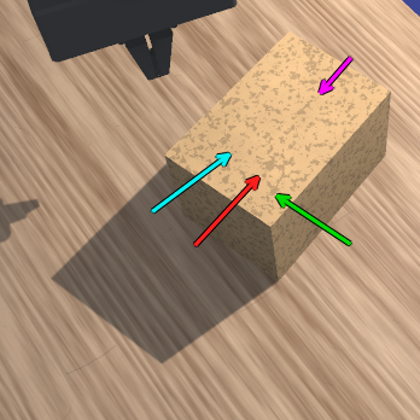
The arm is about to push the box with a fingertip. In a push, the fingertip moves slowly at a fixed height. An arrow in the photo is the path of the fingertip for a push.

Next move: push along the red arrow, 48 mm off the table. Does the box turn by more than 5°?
No.
